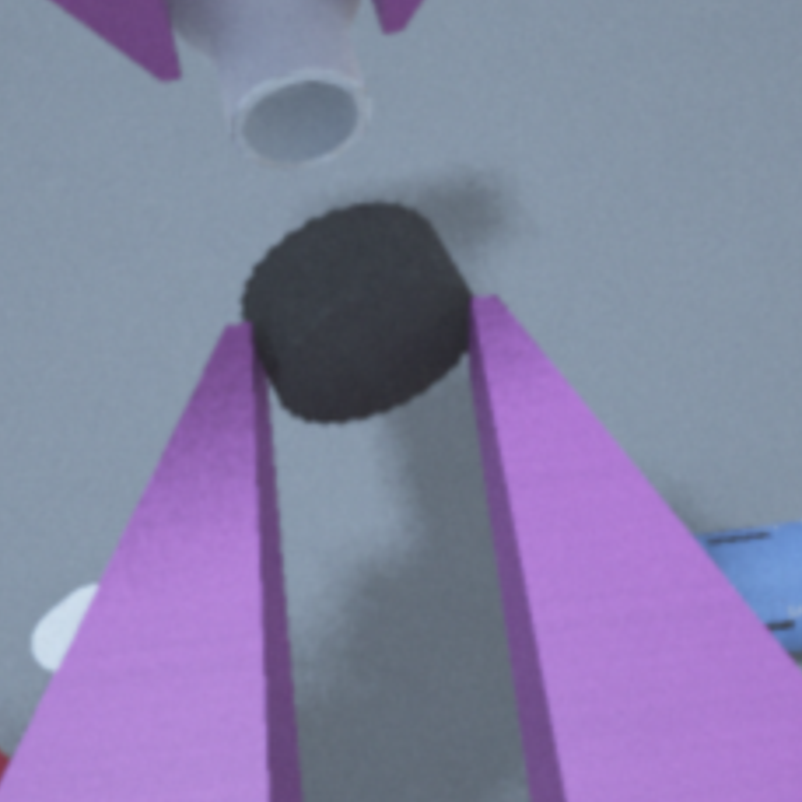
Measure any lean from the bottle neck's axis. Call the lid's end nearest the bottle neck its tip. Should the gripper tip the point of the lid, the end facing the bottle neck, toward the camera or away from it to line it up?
Toward the camera

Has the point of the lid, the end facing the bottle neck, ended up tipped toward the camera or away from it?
Away from it

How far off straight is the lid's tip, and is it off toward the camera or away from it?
3°, away from the camera

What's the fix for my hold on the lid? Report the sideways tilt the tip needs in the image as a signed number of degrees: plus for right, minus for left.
10°

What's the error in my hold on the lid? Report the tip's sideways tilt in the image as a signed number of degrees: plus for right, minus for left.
-10°
